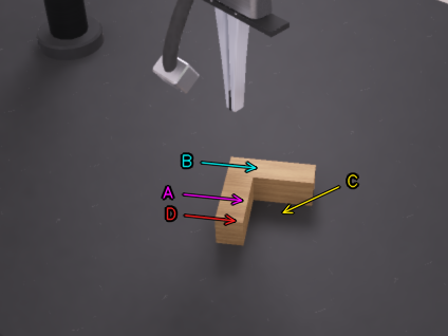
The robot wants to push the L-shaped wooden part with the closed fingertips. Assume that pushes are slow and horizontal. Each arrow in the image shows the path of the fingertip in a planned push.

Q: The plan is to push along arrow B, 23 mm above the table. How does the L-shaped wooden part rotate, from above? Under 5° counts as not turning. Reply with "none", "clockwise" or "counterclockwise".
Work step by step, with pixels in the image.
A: The push goes from (201, 162) to (255, 167).
In the image, it goes mostly right.
The center of mass is at (256, 192).
The push's line passes above the center of mass.
Pushing right, above the center of mass, turns it clockwise.
Answer: clockwise
